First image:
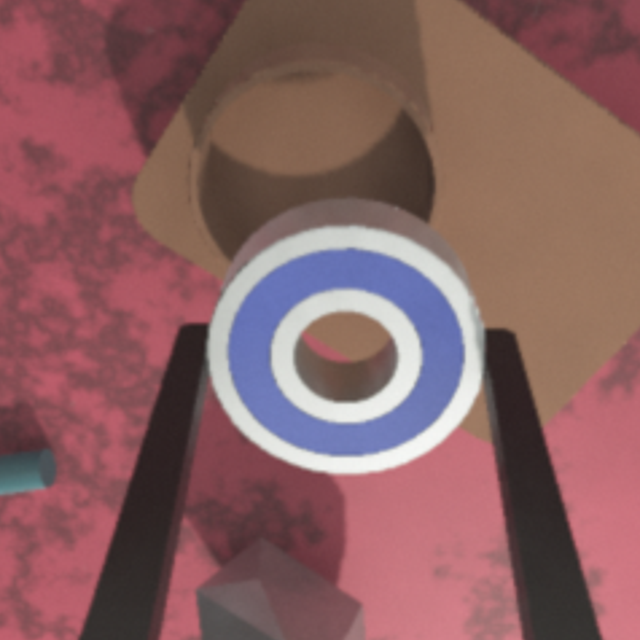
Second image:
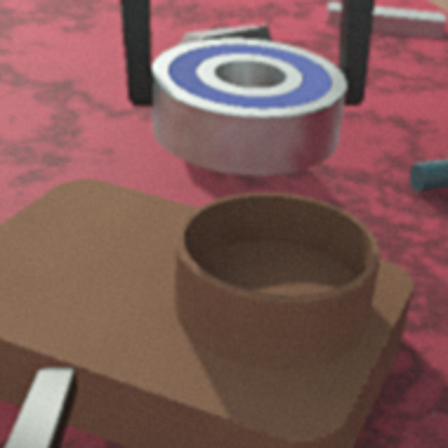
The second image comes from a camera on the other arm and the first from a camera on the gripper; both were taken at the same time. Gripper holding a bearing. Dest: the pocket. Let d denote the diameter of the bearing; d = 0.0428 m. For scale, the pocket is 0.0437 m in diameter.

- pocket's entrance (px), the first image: (315, 190)
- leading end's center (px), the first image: (346, 319)
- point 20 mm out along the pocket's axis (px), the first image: (310, 231)
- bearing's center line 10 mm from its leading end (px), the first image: (345, 347)
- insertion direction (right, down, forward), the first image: [0.03, -0.40, 0.91]
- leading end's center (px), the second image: (246, 129)
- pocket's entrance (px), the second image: (278, 240)
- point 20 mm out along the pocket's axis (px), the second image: (286, 161)
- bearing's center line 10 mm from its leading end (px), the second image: (249, 88)
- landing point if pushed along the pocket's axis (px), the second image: (241, 208)
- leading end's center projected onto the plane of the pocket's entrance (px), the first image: (347, 268)
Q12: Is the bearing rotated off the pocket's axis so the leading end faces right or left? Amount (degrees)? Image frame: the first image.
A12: 0°
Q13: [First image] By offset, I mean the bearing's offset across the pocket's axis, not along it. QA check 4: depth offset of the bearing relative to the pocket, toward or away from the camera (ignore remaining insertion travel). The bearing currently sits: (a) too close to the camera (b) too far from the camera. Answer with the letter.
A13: b
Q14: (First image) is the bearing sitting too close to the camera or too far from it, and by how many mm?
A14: too far from the camera, 15 mm
